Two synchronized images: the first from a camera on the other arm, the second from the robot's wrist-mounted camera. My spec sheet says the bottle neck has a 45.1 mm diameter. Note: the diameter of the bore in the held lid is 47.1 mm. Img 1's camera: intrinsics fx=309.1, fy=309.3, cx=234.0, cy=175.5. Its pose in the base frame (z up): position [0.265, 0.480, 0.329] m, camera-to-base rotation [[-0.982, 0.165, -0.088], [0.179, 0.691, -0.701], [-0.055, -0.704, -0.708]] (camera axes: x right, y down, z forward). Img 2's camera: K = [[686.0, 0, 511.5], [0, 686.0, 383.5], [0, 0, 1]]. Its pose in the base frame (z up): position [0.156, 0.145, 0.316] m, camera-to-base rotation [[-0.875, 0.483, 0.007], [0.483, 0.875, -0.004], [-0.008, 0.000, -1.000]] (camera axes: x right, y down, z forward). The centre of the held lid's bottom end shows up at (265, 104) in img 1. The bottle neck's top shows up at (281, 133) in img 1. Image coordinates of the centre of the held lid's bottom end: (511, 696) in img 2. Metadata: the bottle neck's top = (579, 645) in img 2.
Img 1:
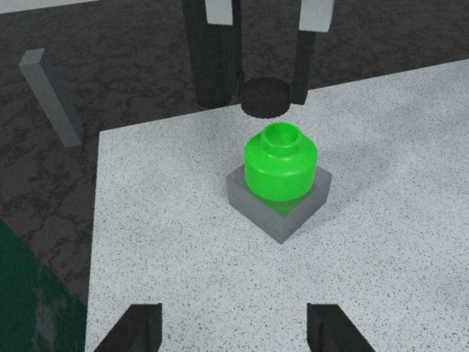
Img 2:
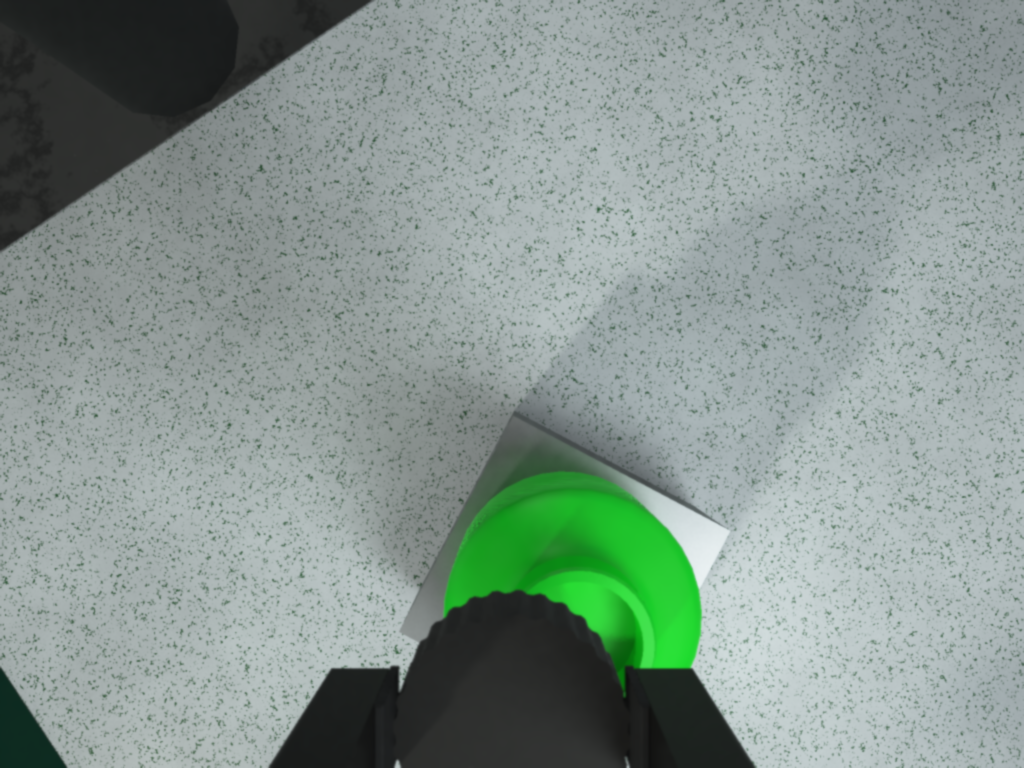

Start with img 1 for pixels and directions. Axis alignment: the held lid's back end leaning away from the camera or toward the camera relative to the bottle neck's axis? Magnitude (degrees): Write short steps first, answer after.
Leading end at (265, 104)
10 mm back along its center line: (265, 96)
If it were straight, that would be at (265, 96)
The difference has a component of 0.0 px toward the camera
At about 0.52 px/mm, that's 0.0 / 0.52 = 0.0 mm
Its back end leans asin(0.0 / 10) = 0° that way
Final answer: 0°
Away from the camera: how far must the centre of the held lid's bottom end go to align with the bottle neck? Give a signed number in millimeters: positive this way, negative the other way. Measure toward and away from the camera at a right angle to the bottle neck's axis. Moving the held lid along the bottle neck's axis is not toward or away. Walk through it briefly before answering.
Img 1: leading end at (265, 104), bottle neck at (281, 133)
Img 2: leading end at (511, 696), bottle neck at (579, 645)
Let g be the gap along the axis, d the offset away from img 1's camera, and s the offset to the right in img 1
s ≈ -18.6 mm
In img 1 it looks 29.1 mm out along the axis: 0.79 g + 0.61 d + 0.02 s = 29.1
In img 2 it looks 7.5 mm out along the axis: 0.36 g - 0.93 d + 0.02 s = 7.5
Solving: g = 33.8 mm, d = 4.6 mm
Final answer: -4.6
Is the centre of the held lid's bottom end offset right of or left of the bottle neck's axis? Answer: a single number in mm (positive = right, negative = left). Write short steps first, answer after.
Leading end at (265, 104), bottle neck at (281, 133)
Gap along the axis ≈ 33.6 mm
Pushed straight on, it lands at (264, 130)
Its miss has a component of 17.0 px left
Scale that way ≈ 0.91 px/mm
Offset = 17.0 / 0.91 = 18.7 mm
Final answer: -18.7
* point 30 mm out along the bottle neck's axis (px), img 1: (283, 110)
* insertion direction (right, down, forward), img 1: [0.05, 0.70, 0.71]
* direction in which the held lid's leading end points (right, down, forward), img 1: [0.05, 0.70, 0.71]
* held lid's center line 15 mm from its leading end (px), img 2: (511, 727)
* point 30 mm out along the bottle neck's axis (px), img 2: (590, 692)
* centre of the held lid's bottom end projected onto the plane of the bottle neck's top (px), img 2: (512, 643)
